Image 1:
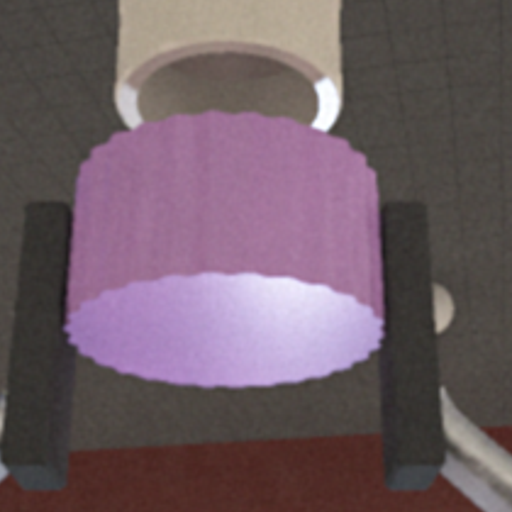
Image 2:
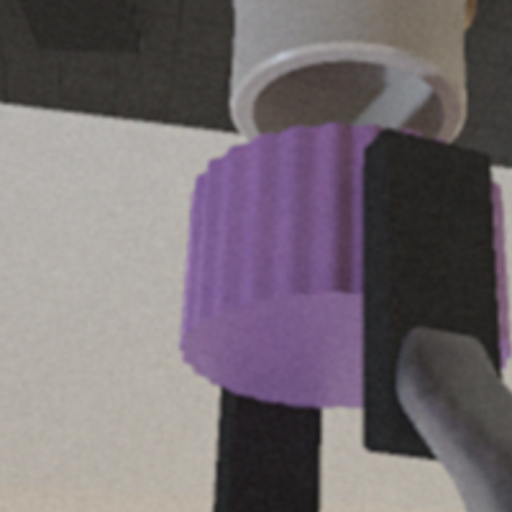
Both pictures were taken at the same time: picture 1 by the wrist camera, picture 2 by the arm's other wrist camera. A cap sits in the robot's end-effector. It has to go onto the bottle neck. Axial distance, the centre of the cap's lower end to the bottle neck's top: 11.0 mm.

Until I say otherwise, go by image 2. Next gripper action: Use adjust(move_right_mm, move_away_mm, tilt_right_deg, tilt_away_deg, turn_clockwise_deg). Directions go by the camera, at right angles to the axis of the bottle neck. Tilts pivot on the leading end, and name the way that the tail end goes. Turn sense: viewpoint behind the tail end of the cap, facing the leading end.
adjust(0.0, 0.0, 0, 0, 0)
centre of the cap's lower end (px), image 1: (227, 192)
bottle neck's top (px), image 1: (228, 107)
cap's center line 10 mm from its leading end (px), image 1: (226, 277)
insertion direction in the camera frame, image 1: [0.00, -0.91, 0.42]
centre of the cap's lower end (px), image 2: (347, 207)
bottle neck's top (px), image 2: (348, 117)
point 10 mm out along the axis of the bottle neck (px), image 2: (347, 198)
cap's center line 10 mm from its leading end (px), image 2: (346, 294)
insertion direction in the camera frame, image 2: [0.00, -0.91, 0.42]
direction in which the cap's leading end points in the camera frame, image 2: [0.00, -0.91, 0.42]
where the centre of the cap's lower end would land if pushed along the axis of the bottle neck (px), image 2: (348, 117)
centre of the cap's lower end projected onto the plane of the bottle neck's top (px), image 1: (228, 107)
